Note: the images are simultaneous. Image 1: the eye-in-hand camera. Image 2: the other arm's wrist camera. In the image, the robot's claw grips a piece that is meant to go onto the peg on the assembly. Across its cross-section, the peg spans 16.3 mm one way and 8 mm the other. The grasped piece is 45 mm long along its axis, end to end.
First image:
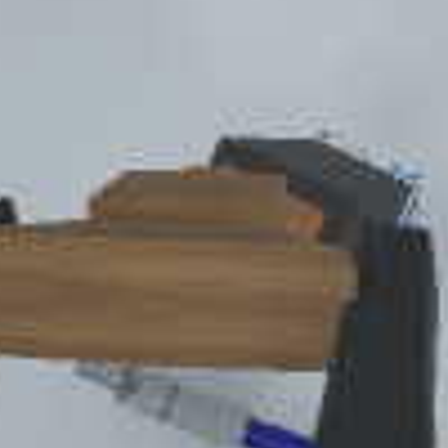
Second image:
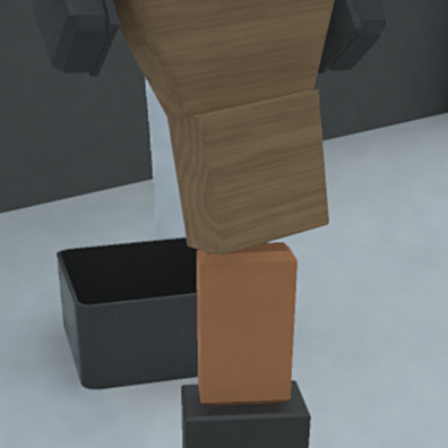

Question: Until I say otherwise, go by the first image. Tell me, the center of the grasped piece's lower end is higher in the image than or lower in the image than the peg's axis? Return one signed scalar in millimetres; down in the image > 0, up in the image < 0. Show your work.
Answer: Leading end at [205, 221], peg at [225, 222]
Gap along the axis ≈ 1.8 mm
Pushed straight on, it lands at [208, 221]
Its miss has a component of 0.2 px up in the image
Scale that way ≈ 7.74 px/mm
Offset = 0.2 / 7.74 = 0.0 mm
Answer: 0.0
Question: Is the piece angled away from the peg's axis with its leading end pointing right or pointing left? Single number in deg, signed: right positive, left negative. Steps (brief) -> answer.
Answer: Leading end at [205, 221]
30 mm back along its center line: [166, 270]
If it were straight, that would be at [140, 234]
The difference has a component of 25.5 px right
At about 8.96 px/mm, that's 25.5 / 8.96 = 2.8 mm
Its rear end leans asin(2.8 / 30) = 5° that way, so its leading end points left
Answer: -5
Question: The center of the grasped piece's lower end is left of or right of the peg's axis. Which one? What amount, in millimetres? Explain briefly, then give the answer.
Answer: Leading end at [205, 221], peg at [225, 222]
Gap along the axis ≈ 1.8 mm
Pushed straight on, it lands at [208, 221]
Its miss has a component of 16.6 px left
Scale that way ≈ 7.55 px/mm
Offset = 16.6 / 7.55 = 2.2 mm
Answer: Left, 2.2 mm
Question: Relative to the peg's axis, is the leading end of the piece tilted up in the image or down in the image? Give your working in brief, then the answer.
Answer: Leading end at [205, 221]
30 mm back along its center line: [166, 270]
If it were straight, that would be at [140, 234]
The difference has a component of 34.1 px down in the image
At about 9.28 px/mm, that's 34.1 / 9.28 = 3.7 mm
Its rear end leans asin(3.7 / 30) = 7° that way, so its leading end points up in the image
Answer: Up
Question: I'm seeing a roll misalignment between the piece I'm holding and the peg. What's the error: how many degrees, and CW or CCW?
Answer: 24° CCW
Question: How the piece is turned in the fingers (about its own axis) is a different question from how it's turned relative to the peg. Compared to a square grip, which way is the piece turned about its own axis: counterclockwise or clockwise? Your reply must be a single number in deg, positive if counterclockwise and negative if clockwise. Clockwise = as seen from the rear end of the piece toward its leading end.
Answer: -1
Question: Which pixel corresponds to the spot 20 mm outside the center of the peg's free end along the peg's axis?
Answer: [187, 230]
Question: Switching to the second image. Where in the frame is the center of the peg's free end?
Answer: [245, 248]
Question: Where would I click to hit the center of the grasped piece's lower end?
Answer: [257, 235]
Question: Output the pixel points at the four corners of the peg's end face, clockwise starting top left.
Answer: [204, 245], [283, 241], [288, 250], [207, 254]
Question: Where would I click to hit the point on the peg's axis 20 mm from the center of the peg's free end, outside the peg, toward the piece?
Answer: [248, 124]
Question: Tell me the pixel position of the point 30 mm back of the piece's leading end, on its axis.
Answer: [234, 44]
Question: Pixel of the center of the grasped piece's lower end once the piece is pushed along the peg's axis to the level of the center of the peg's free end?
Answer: [257, 246]
